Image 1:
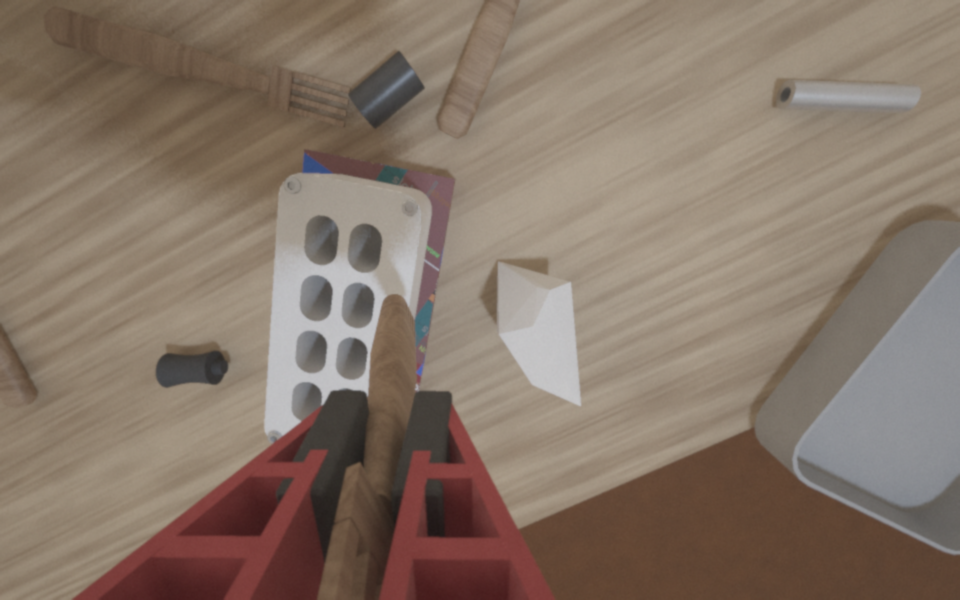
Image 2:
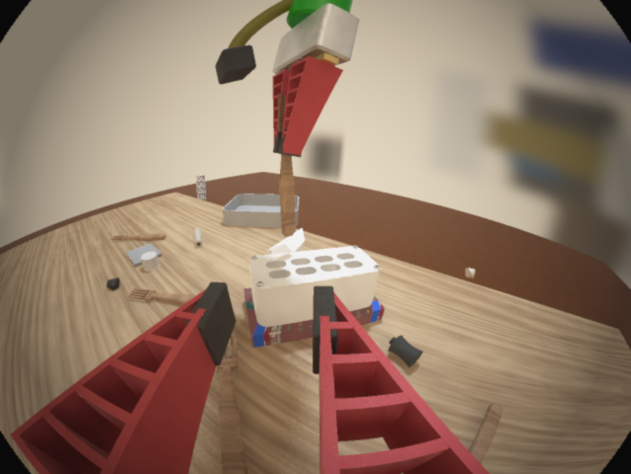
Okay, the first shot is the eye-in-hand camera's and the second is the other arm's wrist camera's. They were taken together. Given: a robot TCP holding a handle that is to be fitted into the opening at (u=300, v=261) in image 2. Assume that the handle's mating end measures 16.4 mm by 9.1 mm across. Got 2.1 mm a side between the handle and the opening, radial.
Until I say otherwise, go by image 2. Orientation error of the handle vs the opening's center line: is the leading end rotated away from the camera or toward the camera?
Toward
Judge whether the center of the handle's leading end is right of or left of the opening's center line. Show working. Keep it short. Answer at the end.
Leading end at (288, 235), opening at (300, 261)
Gap along the axis ≈ 20.0 mm
Pushed straight in, it lands at (288, 253)
Its miss has a component of 12.3 px left
Scale that way ≈ 0.98 px/mm
Offset = 12.3 / 0.98 = 12.6 mm
Answer: Left
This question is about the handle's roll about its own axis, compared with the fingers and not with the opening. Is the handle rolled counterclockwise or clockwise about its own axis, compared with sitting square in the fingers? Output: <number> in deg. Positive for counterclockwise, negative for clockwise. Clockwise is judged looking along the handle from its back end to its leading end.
21
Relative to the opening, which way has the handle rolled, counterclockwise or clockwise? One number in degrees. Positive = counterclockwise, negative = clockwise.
31
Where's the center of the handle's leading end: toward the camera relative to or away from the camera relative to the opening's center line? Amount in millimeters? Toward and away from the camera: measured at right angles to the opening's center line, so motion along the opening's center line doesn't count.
Away, 16.7 mm
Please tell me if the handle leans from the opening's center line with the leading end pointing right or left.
Right
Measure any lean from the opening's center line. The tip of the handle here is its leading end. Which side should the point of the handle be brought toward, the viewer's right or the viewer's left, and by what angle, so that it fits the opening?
The viewer's left, 4°
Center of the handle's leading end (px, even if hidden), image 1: (398, 311)
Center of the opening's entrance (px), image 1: (358, 305)
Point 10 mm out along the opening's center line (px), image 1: (351, 313)
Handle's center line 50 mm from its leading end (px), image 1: (393, 366)
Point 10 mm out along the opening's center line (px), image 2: (301, 252)
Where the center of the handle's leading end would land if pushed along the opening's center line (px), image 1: (406, 297)
